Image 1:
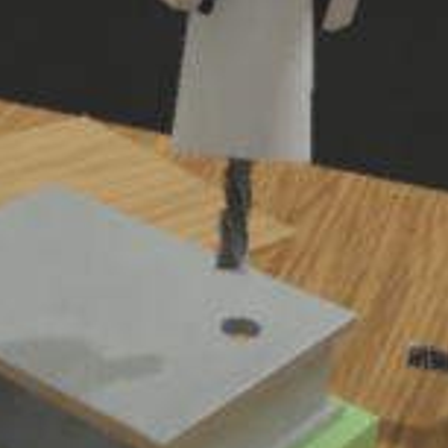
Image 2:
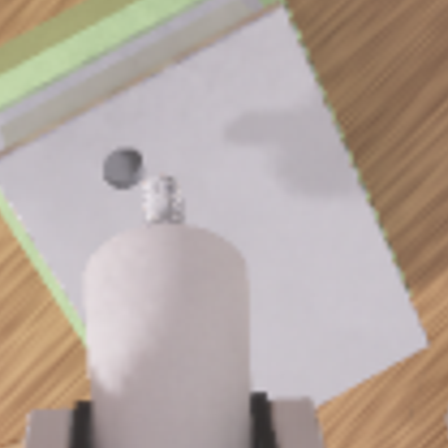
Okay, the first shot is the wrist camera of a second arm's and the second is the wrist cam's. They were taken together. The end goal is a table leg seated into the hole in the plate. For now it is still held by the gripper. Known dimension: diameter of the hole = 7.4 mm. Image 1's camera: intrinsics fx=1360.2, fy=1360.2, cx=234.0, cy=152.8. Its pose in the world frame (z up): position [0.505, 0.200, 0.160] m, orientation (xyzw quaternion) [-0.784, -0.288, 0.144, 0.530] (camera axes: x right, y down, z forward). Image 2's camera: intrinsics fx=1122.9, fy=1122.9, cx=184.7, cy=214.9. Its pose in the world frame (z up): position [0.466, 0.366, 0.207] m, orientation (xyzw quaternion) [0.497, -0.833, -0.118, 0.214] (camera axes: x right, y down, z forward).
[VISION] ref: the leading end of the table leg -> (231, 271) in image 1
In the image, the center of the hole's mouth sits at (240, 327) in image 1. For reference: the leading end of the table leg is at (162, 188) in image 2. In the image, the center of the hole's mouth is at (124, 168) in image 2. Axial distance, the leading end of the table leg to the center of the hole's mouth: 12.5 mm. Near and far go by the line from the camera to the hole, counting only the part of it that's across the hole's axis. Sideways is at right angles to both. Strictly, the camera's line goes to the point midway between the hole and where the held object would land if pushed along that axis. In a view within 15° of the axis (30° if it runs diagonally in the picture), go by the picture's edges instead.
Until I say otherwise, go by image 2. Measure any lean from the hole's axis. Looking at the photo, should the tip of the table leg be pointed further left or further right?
It should be pointed further left.

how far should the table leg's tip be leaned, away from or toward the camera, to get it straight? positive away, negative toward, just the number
+14°
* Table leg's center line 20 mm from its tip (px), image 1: (240, 152)
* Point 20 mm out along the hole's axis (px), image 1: (249, 224)
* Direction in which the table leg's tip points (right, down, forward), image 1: [-0.08, 1.00, 0.01]
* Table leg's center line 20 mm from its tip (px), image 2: (166, 285)
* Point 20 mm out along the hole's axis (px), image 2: (150, 218)
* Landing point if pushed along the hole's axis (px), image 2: (145, 158)
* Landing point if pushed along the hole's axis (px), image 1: (225, 335)

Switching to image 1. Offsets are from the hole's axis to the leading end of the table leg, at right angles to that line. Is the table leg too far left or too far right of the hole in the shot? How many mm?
Left, 2.4 mm

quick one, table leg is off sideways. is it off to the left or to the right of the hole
to the left
